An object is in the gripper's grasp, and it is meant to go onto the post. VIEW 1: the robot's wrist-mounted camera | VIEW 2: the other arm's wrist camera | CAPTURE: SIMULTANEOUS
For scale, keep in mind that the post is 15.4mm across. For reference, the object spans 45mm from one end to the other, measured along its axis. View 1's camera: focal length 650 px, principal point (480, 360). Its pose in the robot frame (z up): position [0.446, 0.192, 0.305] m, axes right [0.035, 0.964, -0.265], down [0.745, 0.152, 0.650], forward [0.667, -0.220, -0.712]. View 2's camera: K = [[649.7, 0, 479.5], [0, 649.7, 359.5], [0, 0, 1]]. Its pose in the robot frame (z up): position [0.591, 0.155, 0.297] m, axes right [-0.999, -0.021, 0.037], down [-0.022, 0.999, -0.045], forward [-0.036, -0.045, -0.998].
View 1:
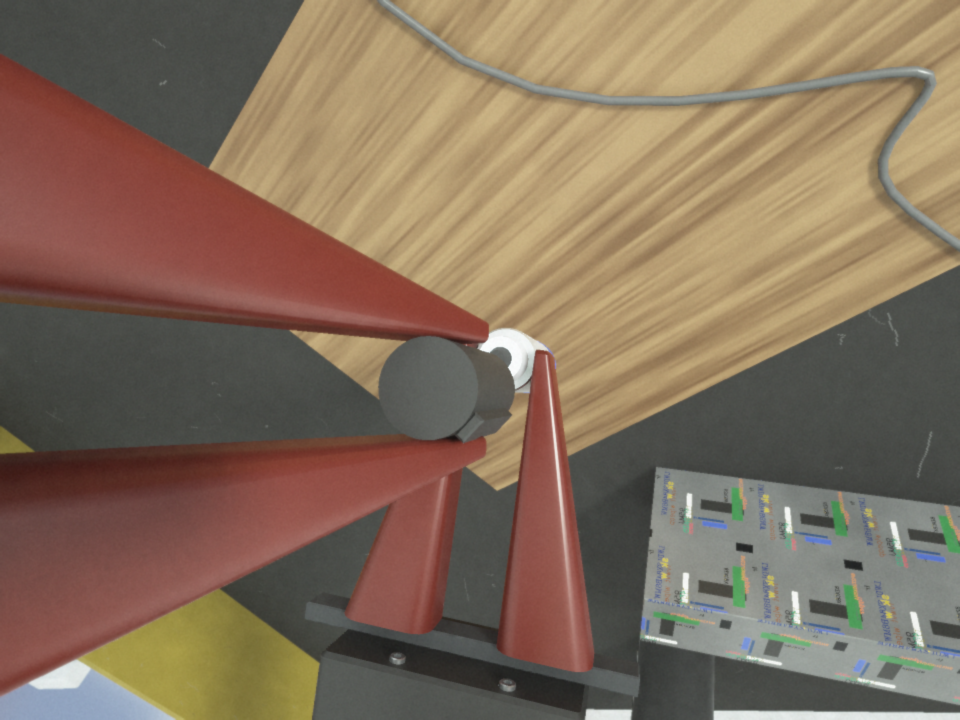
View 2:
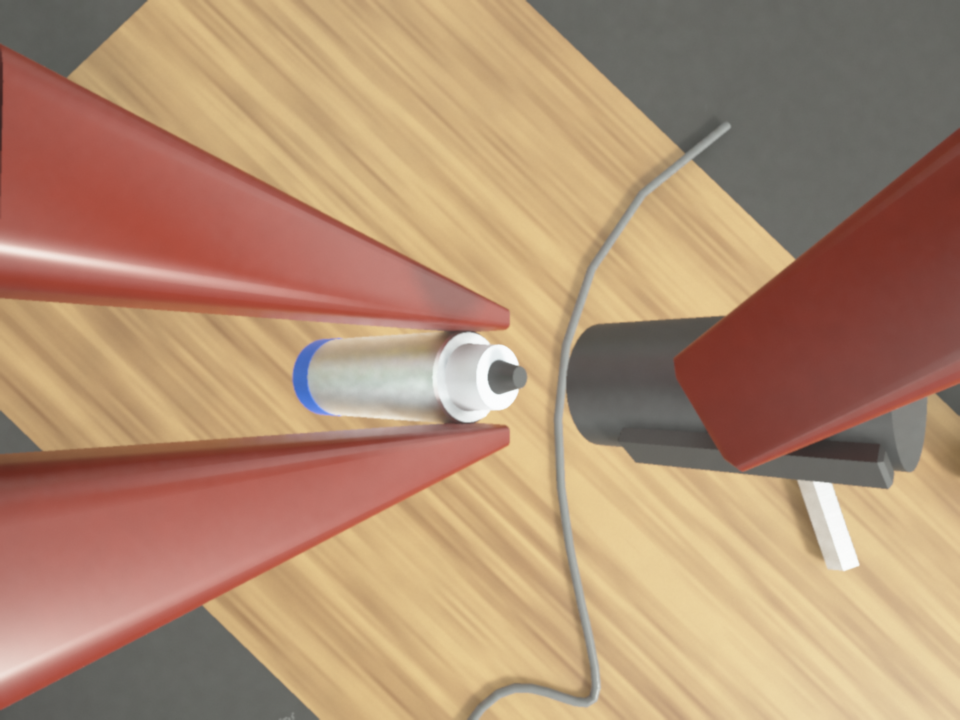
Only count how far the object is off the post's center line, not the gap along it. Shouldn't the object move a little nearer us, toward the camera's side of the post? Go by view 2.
No
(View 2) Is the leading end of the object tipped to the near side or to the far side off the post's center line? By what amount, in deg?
0 degrees
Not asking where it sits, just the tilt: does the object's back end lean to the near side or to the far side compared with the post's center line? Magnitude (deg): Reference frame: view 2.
0 degrees
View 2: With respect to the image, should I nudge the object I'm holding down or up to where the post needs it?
up
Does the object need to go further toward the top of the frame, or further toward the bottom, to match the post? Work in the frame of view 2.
Further toward the top
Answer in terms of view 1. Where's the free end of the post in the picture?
(496, 357)
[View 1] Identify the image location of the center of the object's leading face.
(476, 389)
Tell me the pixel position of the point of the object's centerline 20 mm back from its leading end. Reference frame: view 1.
(458, 388)
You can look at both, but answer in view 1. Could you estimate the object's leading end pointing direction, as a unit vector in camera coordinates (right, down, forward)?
[0.22, 0.05, 0.98]
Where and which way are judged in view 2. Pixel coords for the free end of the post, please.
(520, 377)
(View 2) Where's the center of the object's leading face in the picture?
(601, 384)
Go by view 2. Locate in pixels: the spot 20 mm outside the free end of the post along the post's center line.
(601, 377)
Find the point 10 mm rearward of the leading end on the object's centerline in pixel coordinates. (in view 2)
(654, 384)
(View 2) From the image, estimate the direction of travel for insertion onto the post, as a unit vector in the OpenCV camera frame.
[-0.72, 0.02, 0.69]
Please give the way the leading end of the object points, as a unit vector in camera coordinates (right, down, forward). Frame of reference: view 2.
[-0.72, 0.02, 0.69]
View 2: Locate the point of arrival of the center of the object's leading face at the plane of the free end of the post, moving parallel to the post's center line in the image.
(488, 383)
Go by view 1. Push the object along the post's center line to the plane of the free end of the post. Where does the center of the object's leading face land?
(495, 389)
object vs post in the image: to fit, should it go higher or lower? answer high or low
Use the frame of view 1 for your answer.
high
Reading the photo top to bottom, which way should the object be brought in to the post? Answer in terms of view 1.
Toward the top
